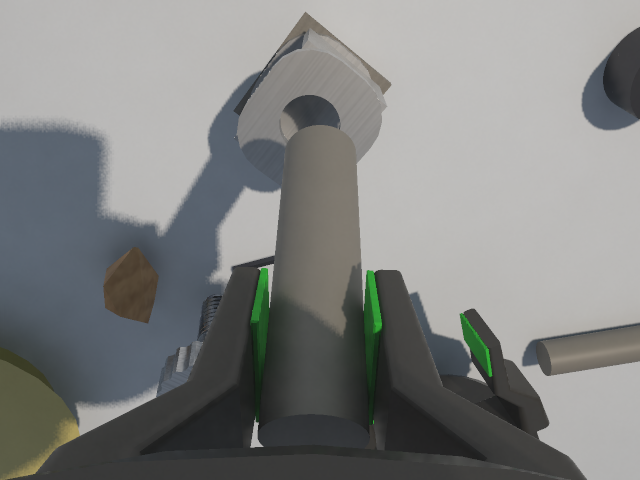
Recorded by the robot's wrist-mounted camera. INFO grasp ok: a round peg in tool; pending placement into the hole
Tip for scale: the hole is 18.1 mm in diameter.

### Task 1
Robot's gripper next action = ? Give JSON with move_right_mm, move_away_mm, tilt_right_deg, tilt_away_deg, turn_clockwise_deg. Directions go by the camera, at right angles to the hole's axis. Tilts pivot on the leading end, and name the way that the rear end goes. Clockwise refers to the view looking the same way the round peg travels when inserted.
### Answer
{"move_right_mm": -3.2, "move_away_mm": 3.3, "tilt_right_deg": 0, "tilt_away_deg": -18, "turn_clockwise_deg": 0}
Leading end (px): (320, 154)
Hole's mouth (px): (309, 125)
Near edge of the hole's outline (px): (311, 94)
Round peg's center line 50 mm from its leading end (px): (316, 333)
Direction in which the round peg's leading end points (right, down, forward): [0.02, -0.73, 0.68]
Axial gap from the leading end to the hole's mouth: 34 mm
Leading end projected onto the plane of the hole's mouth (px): (321, 115)
